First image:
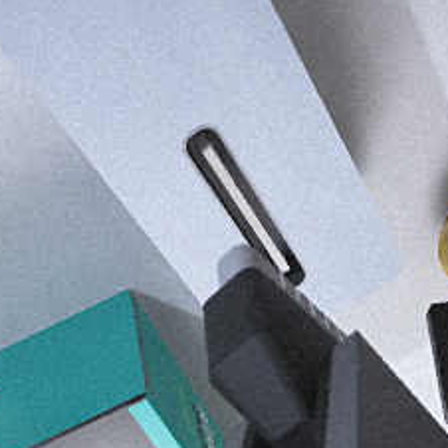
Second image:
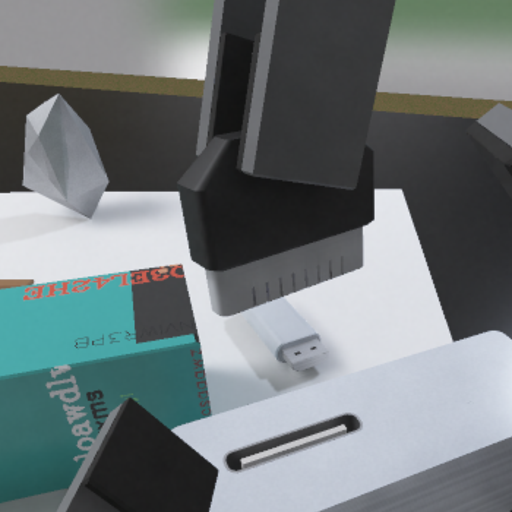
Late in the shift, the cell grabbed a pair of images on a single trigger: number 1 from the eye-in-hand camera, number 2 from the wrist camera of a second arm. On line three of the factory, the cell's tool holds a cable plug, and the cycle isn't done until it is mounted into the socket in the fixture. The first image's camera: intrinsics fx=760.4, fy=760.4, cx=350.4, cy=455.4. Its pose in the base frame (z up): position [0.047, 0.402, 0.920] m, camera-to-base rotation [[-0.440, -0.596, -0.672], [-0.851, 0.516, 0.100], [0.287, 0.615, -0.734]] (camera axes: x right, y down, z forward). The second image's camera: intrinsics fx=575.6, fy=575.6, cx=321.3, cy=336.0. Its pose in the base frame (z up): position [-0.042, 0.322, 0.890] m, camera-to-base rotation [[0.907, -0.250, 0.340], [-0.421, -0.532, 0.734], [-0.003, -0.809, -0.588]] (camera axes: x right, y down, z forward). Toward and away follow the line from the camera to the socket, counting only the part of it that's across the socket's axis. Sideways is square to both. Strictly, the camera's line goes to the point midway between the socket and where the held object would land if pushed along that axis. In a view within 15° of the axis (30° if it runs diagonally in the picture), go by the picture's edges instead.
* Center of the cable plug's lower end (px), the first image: (314, 331)
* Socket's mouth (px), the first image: (250, 216)
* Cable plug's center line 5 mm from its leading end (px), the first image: (320, 353)
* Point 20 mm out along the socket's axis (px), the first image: (274, 266)
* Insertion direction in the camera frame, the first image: [-0.29, -0.62, 0.73]
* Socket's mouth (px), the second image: (295, 441)
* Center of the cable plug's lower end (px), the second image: (292, 286)
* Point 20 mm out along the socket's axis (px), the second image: (292, 374)
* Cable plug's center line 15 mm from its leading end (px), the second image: (285, 207)
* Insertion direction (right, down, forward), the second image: [0.00, 0.81, 0.59]
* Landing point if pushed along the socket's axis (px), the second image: (298, 443)
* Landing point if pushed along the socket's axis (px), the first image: (253, 211)
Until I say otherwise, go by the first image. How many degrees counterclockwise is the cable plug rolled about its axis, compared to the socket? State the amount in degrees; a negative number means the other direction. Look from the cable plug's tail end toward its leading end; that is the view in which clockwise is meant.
12.2
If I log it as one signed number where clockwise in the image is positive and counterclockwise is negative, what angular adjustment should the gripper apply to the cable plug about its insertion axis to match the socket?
12.2°
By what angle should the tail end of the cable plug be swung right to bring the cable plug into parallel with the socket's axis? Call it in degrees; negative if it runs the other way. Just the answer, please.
6.5
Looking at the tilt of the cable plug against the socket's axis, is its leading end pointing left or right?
Right
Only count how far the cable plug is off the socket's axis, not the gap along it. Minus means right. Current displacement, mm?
-0.8 mm
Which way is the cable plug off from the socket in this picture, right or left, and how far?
Right, 0.8 mm
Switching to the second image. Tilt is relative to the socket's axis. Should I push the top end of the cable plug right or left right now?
Right
